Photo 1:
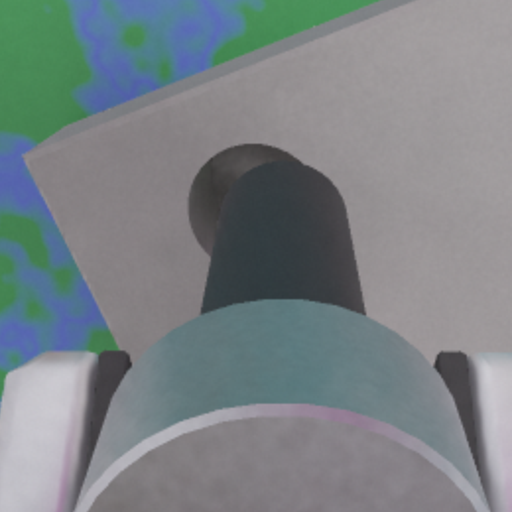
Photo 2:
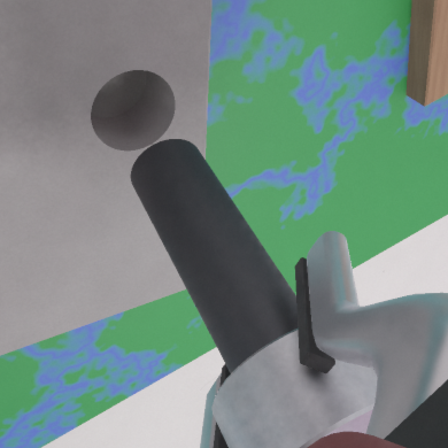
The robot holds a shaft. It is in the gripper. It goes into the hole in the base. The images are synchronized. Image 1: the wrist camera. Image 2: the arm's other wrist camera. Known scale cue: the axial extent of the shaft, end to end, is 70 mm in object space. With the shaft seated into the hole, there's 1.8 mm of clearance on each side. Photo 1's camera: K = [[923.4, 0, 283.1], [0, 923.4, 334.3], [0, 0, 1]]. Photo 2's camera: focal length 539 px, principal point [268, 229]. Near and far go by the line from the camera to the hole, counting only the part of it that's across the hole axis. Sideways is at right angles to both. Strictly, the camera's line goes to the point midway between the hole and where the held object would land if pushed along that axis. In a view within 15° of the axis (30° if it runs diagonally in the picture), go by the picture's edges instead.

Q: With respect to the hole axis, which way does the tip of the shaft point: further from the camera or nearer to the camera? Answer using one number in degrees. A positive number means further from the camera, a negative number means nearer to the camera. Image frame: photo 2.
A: -4
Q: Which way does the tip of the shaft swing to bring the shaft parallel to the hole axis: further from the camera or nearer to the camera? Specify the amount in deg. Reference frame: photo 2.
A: 4° further
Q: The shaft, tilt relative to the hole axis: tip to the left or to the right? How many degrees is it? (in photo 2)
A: 6° right
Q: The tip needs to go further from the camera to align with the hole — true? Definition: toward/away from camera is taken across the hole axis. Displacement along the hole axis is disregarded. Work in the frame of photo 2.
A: no
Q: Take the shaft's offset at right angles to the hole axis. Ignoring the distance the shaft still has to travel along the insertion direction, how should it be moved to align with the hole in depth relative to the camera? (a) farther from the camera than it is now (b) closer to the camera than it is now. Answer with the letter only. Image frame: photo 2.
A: b
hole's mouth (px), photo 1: [255, 212]
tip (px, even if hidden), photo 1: [283, 218]
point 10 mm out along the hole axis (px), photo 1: [244, 235]
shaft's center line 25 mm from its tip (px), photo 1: [283, 298]
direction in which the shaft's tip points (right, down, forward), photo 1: [0.00, -0.44, 0.90]
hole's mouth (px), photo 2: [134, 112]
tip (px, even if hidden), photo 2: [163, 163]
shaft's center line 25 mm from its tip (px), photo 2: [210, 243]
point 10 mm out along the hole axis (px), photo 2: [152, 133]
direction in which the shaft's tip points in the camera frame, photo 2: [-0.47, -0.68, 0.56]
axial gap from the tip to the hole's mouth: 13 mm
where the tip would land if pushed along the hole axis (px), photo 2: [141, 136]
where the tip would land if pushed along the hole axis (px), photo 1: [294, 189]
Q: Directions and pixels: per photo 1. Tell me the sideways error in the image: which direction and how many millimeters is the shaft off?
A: Right, 4 mm
